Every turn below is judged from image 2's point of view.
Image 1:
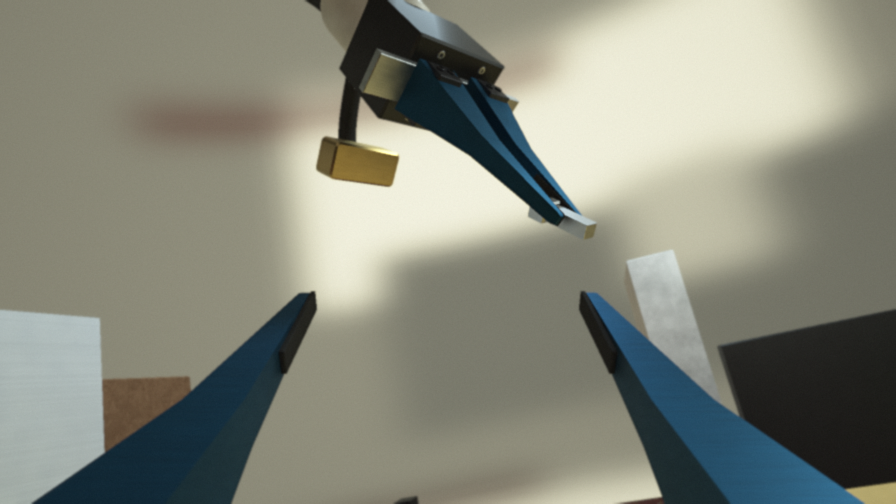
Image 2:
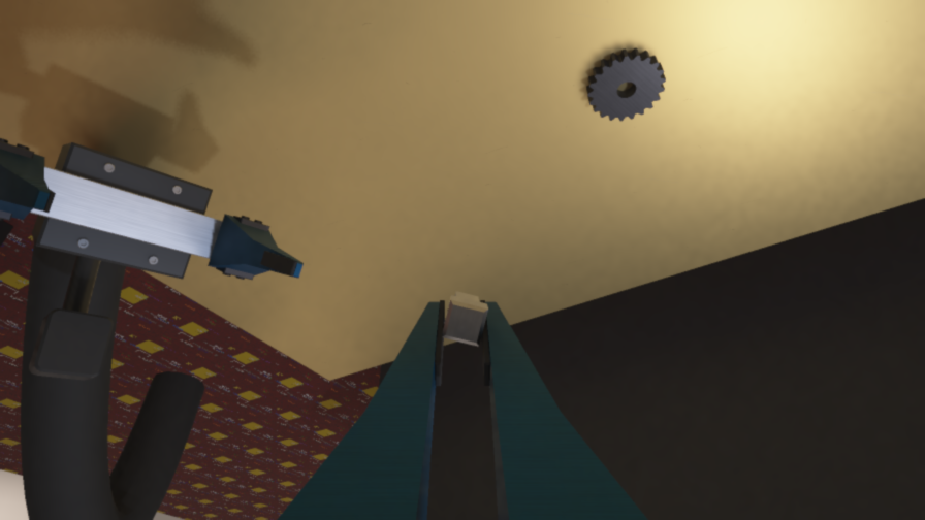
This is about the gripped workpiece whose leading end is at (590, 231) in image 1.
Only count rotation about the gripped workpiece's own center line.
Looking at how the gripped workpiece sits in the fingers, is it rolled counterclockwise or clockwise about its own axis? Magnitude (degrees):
14 degrees clockwise
